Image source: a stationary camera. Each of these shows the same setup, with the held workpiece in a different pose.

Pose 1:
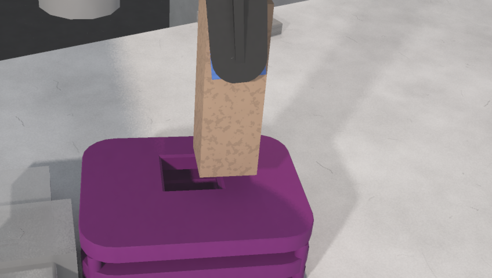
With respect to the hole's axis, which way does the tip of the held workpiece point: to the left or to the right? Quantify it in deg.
0 degrees

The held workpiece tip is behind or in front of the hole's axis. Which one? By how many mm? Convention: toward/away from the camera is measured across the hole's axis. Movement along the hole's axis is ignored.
5.4 mm in front
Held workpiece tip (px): (224, 160)
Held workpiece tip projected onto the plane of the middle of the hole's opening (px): (222, 180)
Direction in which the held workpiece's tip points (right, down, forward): [-0.08, 0.85, 0.53]

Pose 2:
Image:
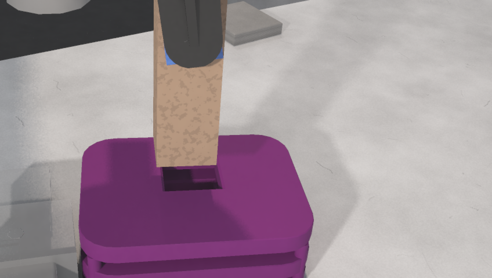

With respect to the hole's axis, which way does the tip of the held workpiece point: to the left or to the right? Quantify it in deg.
0 degrees

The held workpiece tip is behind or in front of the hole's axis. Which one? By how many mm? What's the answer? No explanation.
10.6 mm in front
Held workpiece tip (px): (183, 149)
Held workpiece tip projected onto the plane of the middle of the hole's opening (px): (182, 186)
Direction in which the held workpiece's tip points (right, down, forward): [-0.08, 0.84, 0.54]

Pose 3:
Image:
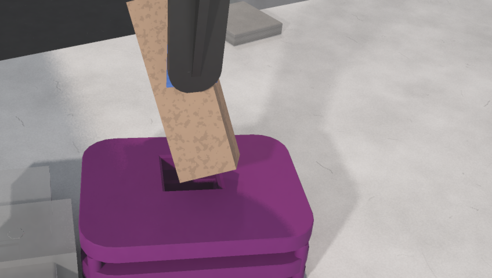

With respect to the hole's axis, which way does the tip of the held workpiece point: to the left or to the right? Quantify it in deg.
18 degrees right

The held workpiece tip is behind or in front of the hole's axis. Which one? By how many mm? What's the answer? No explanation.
9.3 mm in front
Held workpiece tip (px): (211, 168)
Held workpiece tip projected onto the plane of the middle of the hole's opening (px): (209, 185)
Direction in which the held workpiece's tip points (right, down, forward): [0.26, 0.94, 0.21]

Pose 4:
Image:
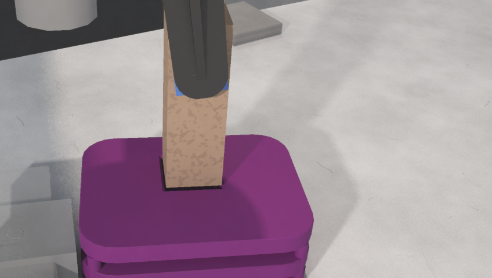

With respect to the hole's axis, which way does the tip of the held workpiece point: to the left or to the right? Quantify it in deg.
0 degrees

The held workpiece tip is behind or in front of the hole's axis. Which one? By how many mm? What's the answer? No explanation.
0.0 mm
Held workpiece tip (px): (191, 170)
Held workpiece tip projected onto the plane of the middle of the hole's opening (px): (191, 171)
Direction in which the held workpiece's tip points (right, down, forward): [-0.08, 0.83, 0.55]

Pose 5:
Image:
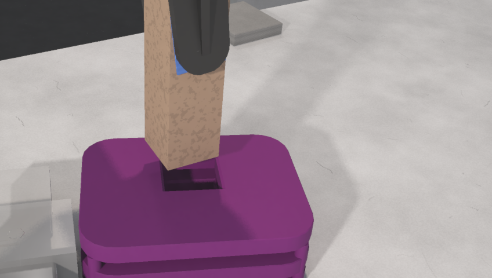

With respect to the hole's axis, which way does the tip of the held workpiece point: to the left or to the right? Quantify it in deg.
0 degrees

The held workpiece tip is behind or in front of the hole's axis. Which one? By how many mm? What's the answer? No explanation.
1.0 mm behind
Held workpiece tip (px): (181, 148)
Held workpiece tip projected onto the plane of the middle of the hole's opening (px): (180, 169)
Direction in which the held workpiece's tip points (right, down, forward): [-0.08, 0.81, 0.58]

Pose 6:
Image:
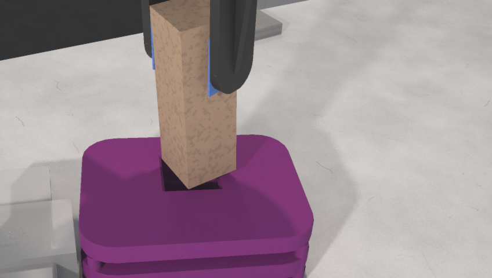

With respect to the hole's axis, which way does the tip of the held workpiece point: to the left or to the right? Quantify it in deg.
4 degrees right

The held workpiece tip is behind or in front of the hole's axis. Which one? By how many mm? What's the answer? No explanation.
0.6 mm behind
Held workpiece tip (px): (198, 164)
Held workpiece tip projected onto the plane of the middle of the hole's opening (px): (198, 170)
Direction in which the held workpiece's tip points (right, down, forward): [-0.02, 0.79, 0.61]

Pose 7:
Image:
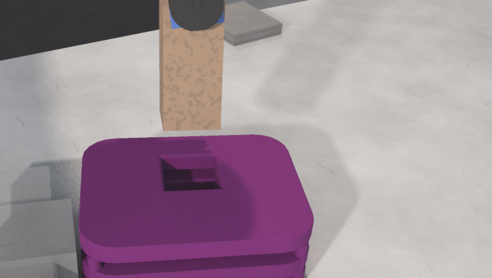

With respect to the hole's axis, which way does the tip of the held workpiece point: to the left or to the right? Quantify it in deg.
1 degree right

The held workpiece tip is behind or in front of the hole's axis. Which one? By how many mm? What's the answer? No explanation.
5.7 mm behind
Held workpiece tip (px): (189, 119)
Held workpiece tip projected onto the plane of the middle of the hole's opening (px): (187, 163)
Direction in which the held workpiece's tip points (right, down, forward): [-0.05, 0.92, 0.40]

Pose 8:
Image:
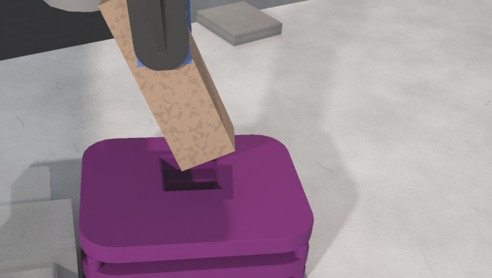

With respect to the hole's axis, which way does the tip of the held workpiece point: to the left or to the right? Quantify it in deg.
26 degrees right

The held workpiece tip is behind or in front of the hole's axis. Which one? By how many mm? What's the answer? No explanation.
3.1 mm in front
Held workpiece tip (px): (208, 148)
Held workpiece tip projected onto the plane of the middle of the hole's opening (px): (207, 176)
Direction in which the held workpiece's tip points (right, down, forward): [0.37, 0.84, 0.40]
